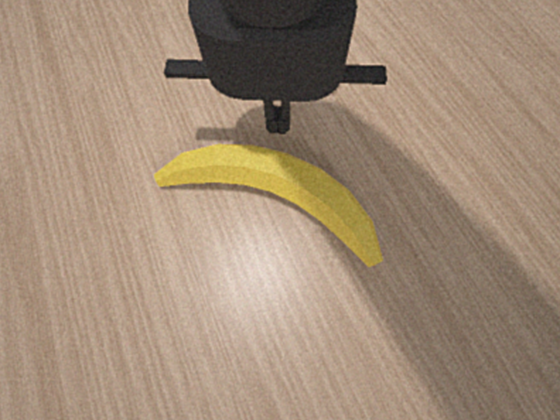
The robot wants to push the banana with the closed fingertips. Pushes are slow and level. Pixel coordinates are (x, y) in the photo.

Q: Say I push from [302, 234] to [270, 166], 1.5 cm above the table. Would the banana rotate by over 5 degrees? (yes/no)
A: yes
